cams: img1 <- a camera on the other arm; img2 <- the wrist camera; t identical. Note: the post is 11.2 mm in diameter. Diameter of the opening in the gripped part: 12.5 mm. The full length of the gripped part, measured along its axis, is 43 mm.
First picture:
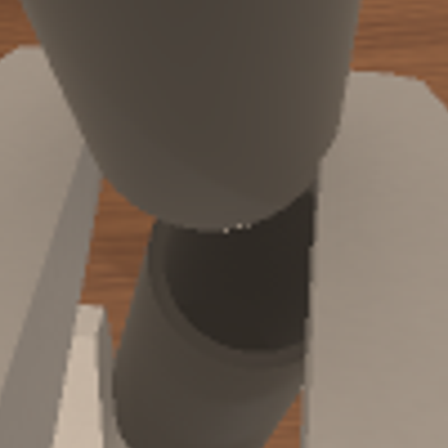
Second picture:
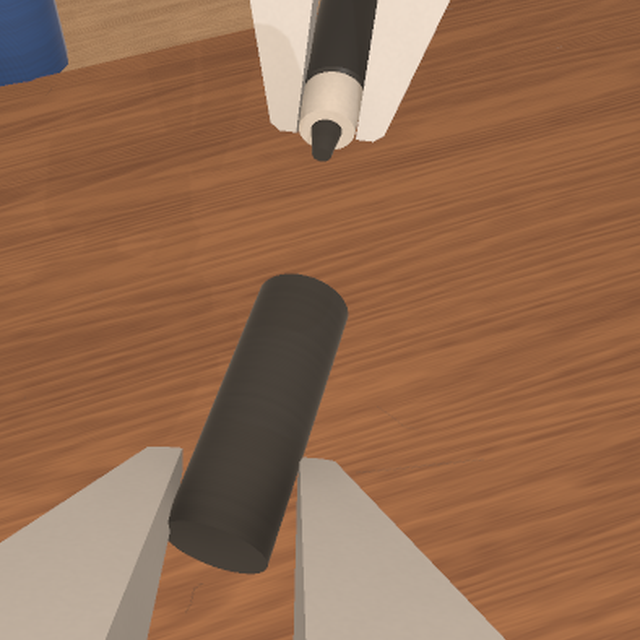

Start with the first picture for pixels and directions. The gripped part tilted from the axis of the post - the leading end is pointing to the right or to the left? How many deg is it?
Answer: right, 7 degrees

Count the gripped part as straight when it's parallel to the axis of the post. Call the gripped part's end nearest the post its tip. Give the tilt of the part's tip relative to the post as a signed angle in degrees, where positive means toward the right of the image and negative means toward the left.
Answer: +7°

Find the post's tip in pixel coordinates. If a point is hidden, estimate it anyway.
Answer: (217, 151)

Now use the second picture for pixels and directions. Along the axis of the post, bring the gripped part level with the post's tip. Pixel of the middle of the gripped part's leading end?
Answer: (333, 149)

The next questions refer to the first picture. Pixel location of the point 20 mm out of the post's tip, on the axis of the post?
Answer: (224, 205)

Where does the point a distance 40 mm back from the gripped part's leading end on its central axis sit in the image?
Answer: (197, 387)

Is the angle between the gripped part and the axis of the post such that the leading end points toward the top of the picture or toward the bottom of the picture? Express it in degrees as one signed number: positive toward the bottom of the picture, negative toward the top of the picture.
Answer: -8

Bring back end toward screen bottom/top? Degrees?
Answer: Toward screen top, 8°

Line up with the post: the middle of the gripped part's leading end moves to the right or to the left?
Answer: left

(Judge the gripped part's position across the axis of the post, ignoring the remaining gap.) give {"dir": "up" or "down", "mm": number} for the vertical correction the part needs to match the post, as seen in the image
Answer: {"dir": "up", "mm": 2}

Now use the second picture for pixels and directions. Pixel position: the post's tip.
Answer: (321, 155)

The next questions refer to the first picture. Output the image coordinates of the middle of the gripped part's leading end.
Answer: (255, 260)

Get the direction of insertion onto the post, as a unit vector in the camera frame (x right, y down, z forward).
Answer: [-0.06, -0.29, -0.95]

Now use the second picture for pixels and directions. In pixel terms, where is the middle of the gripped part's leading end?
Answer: (303, 304)

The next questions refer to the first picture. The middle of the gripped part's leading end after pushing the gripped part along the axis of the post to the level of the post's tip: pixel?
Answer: (251, 189)

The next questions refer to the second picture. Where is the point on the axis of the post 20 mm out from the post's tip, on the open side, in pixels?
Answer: (302, 249)

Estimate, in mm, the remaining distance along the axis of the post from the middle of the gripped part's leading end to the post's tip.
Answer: 31 mm

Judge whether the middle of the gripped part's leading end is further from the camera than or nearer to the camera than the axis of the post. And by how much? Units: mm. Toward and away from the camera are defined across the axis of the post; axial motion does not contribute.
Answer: nearer, 2 mm

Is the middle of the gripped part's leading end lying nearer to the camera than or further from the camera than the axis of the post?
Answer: nearer
